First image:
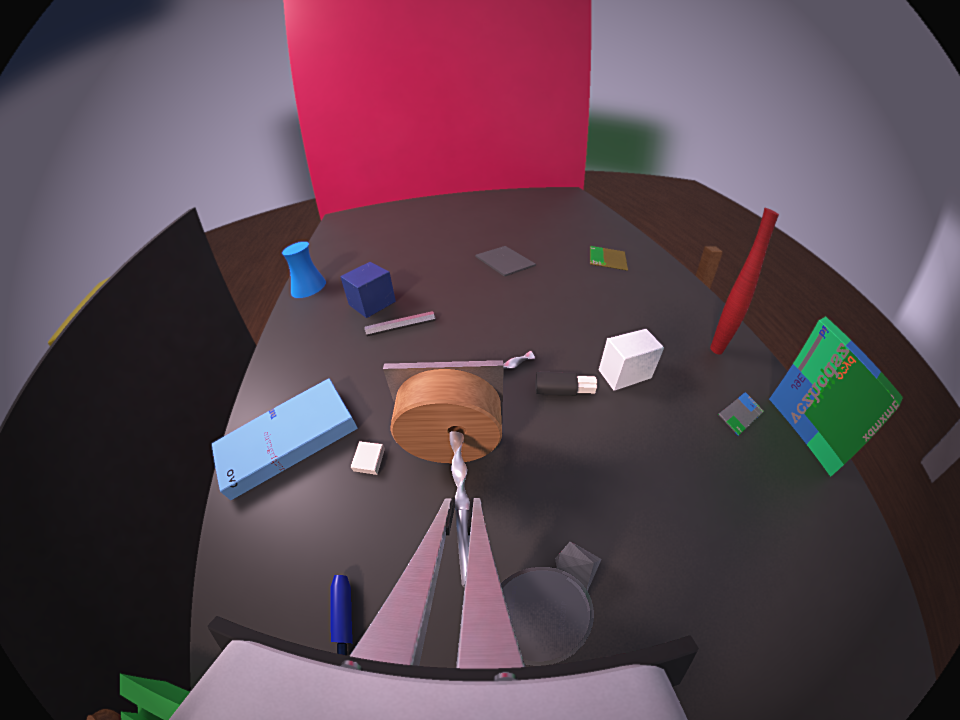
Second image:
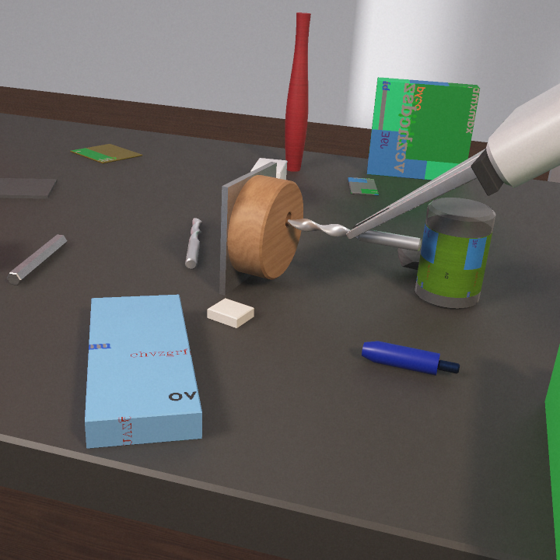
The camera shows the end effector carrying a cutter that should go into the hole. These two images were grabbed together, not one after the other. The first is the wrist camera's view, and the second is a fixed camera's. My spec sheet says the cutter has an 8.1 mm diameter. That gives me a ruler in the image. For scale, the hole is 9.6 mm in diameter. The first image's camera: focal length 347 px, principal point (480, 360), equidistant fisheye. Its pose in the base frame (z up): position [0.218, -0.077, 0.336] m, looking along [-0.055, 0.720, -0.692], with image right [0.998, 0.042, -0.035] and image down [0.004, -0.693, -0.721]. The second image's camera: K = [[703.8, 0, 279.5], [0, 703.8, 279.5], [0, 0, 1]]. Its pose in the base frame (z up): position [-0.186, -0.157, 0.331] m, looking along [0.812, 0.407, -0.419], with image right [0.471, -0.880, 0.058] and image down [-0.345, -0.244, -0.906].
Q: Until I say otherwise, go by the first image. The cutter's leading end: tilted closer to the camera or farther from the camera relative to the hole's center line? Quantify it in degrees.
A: 1° farther

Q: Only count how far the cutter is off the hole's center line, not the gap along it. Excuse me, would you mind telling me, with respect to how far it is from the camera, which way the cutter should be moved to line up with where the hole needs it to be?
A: Nearer the camera

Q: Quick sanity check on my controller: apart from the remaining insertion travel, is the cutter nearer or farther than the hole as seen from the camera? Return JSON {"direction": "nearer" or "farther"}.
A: {"direction": "farther"}

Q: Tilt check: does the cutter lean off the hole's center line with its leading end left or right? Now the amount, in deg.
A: 6° left

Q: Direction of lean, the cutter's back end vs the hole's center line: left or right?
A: right
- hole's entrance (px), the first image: (457, 431)
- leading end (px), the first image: (456, 433)
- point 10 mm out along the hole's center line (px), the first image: (456, 446)
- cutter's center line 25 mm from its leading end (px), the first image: (459, 473)
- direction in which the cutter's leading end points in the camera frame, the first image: [-0.11, -0.68, 0.72]
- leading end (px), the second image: (289, 222)
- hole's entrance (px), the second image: (288, 219)
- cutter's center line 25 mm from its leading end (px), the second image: (326, 228)
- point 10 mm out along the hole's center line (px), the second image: (303, 222)
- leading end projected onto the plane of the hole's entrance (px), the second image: (288, 222)
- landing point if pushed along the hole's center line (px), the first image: (456, 432)

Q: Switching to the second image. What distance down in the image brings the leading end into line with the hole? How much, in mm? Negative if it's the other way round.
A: -2
